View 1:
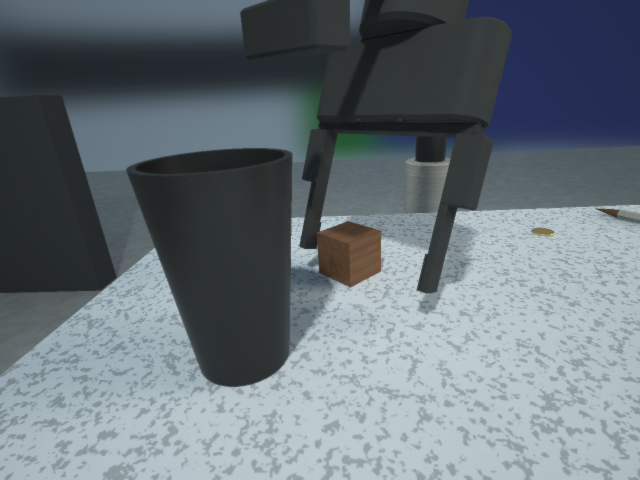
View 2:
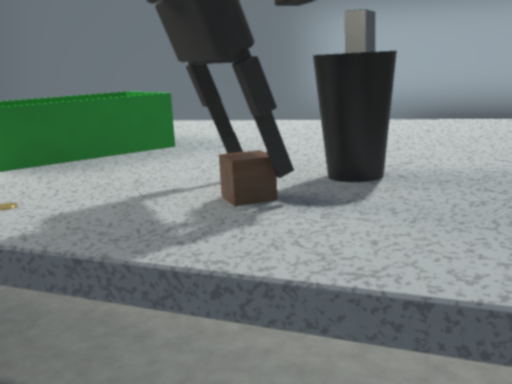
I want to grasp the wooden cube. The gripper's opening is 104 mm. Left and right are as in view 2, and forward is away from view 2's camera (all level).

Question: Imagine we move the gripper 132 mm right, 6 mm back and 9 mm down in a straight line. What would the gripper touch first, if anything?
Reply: The cup
